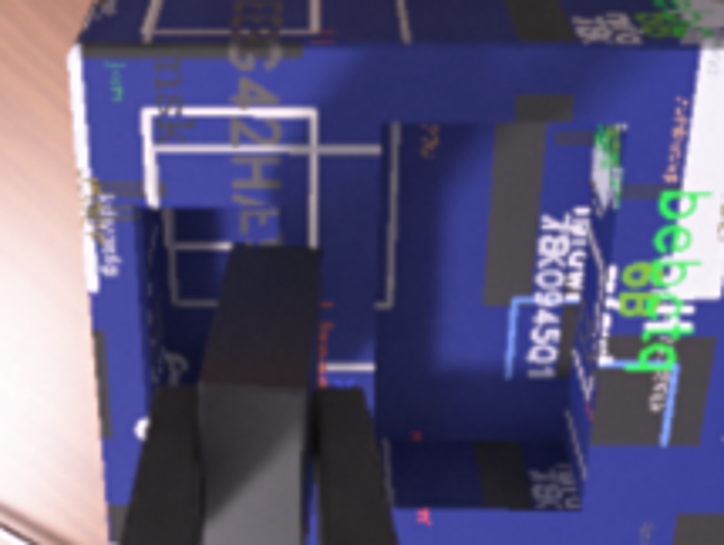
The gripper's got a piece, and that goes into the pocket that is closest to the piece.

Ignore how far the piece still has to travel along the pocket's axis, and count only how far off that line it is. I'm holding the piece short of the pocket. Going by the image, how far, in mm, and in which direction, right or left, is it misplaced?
8.5 mm, right
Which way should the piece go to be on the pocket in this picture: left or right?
left
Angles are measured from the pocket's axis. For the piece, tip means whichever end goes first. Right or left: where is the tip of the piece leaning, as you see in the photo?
right
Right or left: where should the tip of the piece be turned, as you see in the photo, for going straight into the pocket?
left
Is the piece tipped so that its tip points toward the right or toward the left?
Its tip points toward the right.
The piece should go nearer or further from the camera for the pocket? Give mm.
Further, 3.3 mm.
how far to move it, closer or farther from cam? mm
farther, 3.3 mm
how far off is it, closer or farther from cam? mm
closer, 3.3 mm
